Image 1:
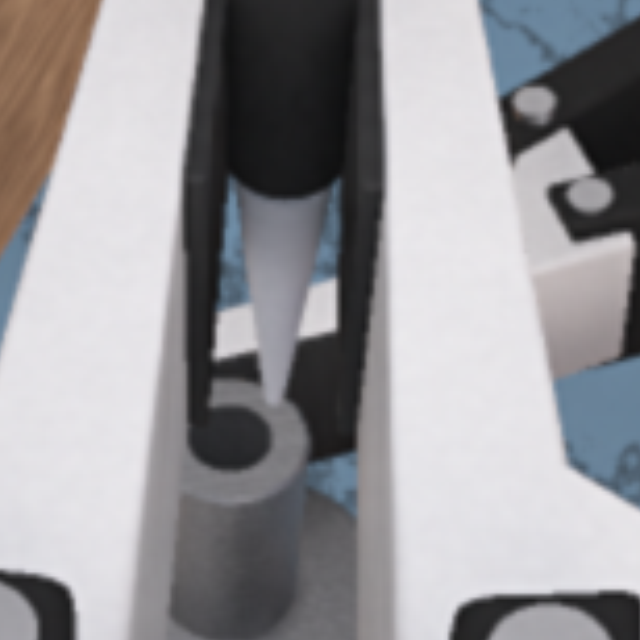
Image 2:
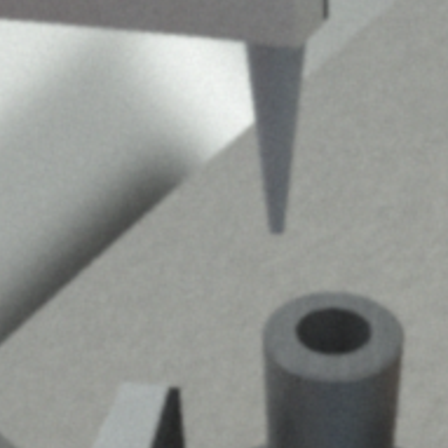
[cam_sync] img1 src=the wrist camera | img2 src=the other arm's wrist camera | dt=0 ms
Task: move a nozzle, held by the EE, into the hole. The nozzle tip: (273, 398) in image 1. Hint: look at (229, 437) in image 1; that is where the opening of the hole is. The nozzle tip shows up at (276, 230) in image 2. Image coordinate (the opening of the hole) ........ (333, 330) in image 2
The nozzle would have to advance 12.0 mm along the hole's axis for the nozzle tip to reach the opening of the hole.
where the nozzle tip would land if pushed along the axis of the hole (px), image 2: (278, 342)
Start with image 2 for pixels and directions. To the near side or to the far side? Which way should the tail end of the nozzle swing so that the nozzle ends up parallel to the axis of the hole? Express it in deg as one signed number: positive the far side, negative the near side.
-0.4
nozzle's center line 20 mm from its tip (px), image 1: (281, 228)
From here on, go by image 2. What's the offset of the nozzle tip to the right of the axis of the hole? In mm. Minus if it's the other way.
-5.0
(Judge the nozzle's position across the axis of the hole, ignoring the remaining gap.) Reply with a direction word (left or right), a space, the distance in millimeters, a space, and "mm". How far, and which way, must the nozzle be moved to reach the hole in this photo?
right 5.0 mm
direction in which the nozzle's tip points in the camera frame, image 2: [-0.03, 0.90, 0.44]
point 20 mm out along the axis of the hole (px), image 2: (338, 133)
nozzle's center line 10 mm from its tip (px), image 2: (275, 119)
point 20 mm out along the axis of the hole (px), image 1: (233, 291)
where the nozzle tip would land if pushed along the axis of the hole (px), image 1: (268, 479)
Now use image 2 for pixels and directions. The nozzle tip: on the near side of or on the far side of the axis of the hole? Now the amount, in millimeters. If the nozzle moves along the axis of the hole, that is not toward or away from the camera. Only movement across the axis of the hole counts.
1.8 mm to the near side
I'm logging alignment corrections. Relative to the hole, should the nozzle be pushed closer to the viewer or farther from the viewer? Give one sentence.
It should be pushed farther from the viewer.
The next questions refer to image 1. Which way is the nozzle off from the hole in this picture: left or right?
right
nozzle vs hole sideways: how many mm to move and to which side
3.3 mm, left
